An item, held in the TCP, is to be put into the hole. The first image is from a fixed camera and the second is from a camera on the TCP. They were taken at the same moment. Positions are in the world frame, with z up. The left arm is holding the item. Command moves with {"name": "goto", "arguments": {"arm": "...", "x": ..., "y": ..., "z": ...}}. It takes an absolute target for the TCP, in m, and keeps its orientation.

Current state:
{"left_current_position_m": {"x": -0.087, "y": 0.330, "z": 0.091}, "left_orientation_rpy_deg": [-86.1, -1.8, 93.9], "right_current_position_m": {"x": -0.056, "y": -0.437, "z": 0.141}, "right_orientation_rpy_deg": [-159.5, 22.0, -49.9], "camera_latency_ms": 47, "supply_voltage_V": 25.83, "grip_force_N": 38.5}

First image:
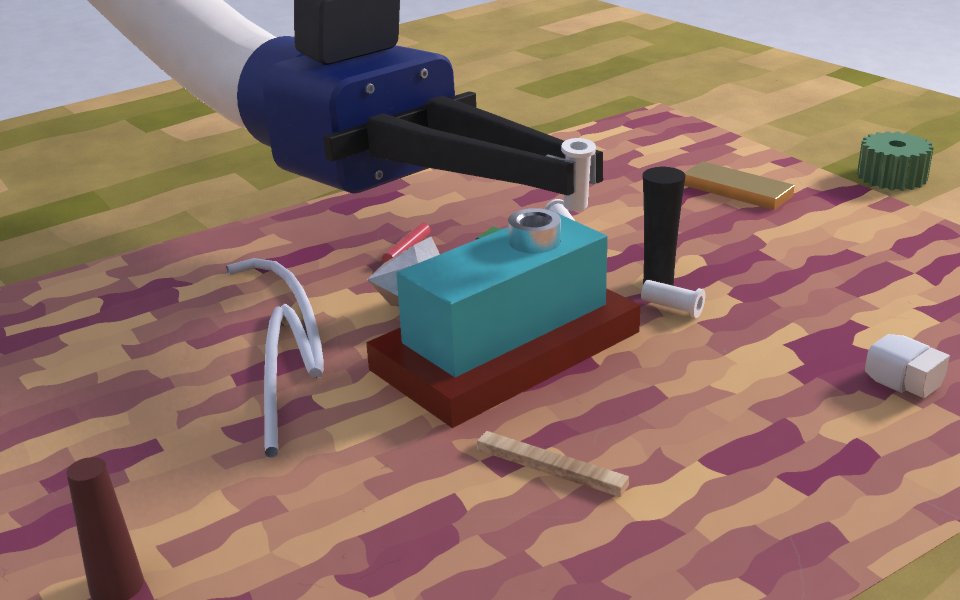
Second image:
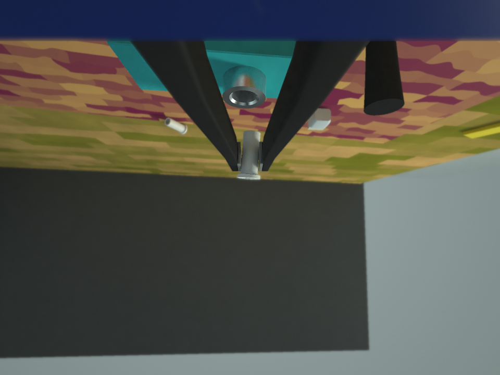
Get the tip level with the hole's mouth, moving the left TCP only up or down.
{"name": "goto", "arguments": {"arm": "left", "x": -0.087, "y": 0.330, "z": 0.079}}
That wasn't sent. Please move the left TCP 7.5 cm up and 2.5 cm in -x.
{"name": "goto", "arguments": {"arm": "left", "x": -0.112, "y": 0.330, "z": 0.166}}
